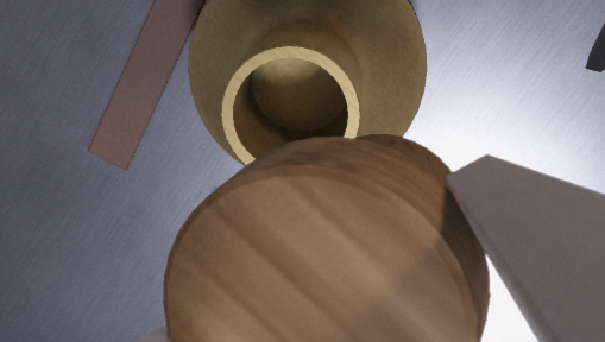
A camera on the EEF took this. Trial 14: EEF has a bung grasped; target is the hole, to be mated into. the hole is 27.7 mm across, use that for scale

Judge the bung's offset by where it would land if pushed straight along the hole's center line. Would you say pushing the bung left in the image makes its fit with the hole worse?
No
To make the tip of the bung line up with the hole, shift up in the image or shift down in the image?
down
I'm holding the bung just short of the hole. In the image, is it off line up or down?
up
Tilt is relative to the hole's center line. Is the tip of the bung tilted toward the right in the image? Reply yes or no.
yes
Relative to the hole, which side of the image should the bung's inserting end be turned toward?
Left
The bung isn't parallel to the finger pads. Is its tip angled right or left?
right
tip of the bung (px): [383, 213]
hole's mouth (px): [290, 115]
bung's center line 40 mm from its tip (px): [310, 321]
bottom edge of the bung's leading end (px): [380, 288]
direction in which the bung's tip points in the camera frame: [0.34, -0.30, 0.89]
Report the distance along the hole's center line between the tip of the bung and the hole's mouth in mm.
Hard to tell when looking along the axis: roughly 76 to 100 mm. A side view would settle it.
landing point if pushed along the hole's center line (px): [378, 102]
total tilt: 13 degrees
